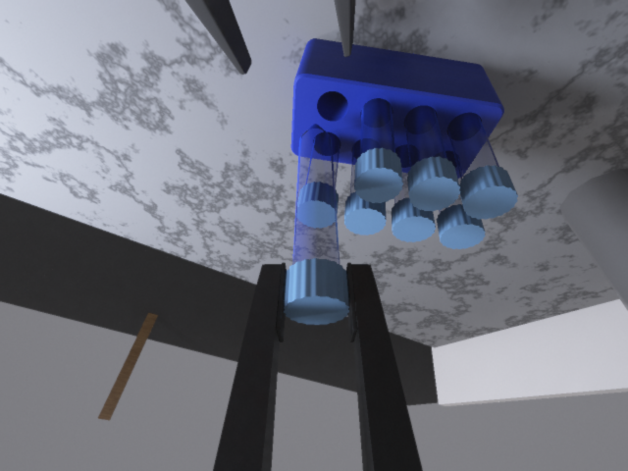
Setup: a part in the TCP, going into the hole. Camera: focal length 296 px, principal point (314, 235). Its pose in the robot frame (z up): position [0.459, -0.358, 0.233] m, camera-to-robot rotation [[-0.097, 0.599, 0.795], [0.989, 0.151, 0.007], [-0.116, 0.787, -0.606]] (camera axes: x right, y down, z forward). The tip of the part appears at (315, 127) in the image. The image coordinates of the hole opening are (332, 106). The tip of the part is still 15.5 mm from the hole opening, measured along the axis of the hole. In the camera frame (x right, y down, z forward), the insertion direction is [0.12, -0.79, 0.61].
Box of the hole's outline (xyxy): [316, 91, 348, 121]
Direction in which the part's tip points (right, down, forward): [0.00, -0.78, 0.63]
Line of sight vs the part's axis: 31°
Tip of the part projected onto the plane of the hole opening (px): (318, 113)
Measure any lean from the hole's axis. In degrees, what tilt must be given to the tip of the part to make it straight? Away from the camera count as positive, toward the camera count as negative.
-2°
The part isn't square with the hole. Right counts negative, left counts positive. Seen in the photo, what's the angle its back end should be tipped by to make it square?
6°
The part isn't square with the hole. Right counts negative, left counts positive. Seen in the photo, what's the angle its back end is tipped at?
-6°
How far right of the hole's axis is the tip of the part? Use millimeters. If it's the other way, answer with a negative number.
-8.3
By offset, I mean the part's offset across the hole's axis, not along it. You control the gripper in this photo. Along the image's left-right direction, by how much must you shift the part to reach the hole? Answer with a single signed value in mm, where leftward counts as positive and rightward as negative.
-8.3 mm
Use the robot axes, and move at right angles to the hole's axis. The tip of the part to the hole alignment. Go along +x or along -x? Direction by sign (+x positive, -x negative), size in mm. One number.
-6.1
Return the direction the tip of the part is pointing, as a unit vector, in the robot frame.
[0.04, -0.11, -0.99]
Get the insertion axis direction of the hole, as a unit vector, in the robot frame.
[0.00, 0.00, -1.00]
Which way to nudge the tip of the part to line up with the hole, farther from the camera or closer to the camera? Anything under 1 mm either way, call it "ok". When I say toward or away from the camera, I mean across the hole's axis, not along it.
Closer
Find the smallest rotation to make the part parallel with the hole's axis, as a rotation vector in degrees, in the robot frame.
[6, 2, 0]
